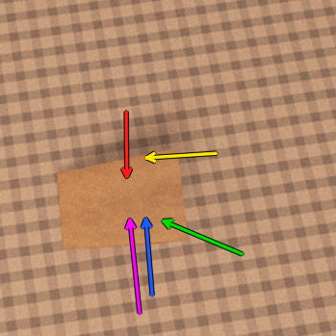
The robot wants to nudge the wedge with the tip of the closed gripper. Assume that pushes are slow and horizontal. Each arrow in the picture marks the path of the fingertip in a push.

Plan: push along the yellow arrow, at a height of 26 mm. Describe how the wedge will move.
It slides, and turns counterclockwise by about 30° (seen from above).

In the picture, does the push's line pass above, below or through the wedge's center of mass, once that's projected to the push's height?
Above it

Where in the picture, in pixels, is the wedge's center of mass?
(127, 204)

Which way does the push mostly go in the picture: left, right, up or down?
left
